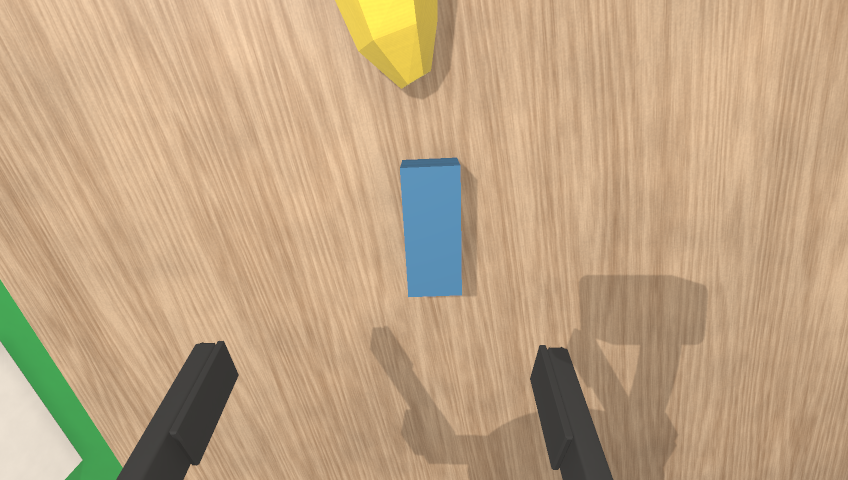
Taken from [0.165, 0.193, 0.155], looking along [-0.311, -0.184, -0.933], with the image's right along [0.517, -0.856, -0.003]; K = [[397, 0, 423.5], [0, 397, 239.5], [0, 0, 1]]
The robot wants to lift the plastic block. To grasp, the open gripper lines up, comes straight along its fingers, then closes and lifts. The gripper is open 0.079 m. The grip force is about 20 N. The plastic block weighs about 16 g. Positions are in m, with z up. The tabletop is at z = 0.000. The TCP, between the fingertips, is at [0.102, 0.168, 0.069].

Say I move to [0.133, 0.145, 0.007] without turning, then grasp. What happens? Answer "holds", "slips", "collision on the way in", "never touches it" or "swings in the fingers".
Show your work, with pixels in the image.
Open fingertips: [387, 225] and [588, 227]
Their height above the table: 0.007 m
Way in: clear.
The fingers overlap it by 0.012 m from their tips.
Width at the pads: 0.020 m
Once gripped, the pads press on it head-on.
Weight: about 16 g
Center of mass: [432, 228]
The pads can hold that.
Answer: holds

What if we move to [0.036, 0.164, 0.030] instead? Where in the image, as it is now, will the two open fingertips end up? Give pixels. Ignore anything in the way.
[224, 414] and [419, 416]

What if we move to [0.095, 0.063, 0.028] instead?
[511, 413] and [702, 416]

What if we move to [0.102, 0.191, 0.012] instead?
[241, 236] and [446, 238]

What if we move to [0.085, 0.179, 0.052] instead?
[199, 346] and [455, 349]

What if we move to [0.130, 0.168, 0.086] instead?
[245, 313] and [640, 318]

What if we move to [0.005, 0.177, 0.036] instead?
[160, 463] and [352, 465]

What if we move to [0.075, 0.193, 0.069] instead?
[109, 387] and [400, 390]
